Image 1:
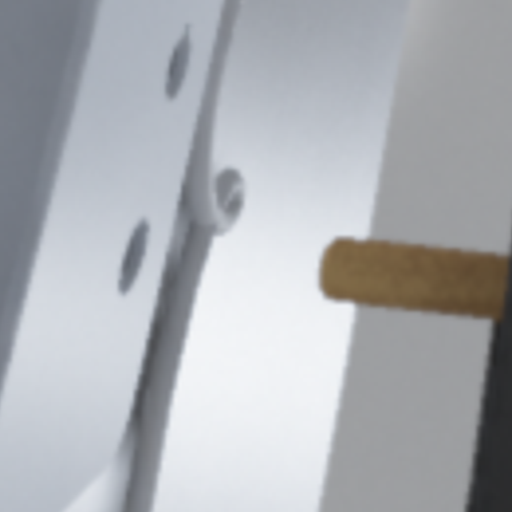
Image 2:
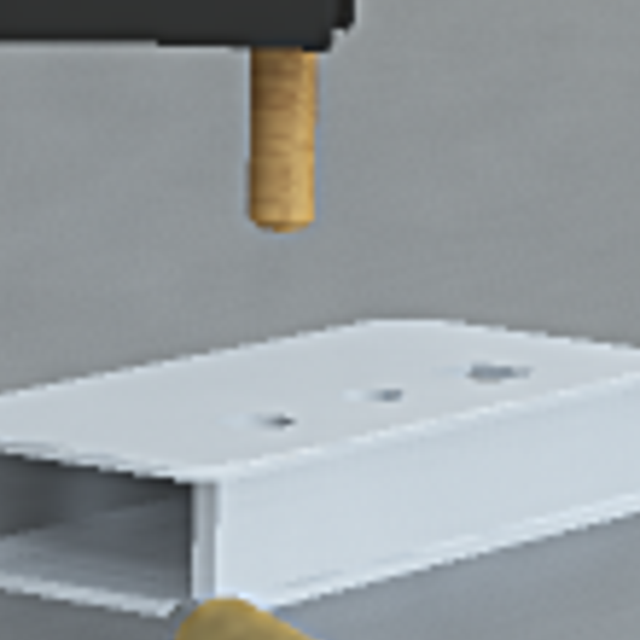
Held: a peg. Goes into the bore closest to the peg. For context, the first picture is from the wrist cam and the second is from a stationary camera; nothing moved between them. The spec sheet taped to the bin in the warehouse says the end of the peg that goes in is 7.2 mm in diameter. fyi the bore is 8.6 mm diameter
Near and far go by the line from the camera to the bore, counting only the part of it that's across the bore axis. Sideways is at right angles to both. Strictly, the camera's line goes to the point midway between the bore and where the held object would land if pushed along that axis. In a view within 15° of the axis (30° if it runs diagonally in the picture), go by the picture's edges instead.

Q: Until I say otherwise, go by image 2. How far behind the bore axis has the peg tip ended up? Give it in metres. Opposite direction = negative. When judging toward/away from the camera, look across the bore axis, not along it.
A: 0.0004

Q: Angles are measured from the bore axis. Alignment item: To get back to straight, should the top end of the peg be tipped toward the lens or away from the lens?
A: The top end should be tipped 4° toward the lens.

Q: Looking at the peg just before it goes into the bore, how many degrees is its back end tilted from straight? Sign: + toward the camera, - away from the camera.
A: -4°

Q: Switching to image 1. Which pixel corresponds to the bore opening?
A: (134, 256)

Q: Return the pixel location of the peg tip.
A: (322, 266)

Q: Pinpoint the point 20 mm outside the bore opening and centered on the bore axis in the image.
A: (306, 283)

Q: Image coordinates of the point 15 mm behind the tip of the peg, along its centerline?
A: (448, 281)

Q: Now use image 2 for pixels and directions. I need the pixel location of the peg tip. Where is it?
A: (280, 229)

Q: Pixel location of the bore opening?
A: (254, 421)

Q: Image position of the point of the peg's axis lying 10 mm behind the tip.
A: (282, 138)

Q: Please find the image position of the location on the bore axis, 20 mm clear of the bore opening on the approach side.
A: (259, 241)

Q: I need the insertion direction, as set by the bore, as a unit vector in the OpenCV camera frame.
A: [-0.04, 1.00, 0.08]

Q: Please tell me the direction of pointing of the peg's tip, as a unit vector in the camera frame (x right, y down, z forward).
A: [-0.02, 1.00, 0.01]

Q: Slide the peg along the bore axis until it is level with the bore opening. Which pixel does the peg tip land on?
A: (275, 420)

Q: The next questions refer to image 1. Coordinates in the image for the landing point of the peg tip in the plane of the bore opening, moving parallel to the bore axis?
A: (142, 238)
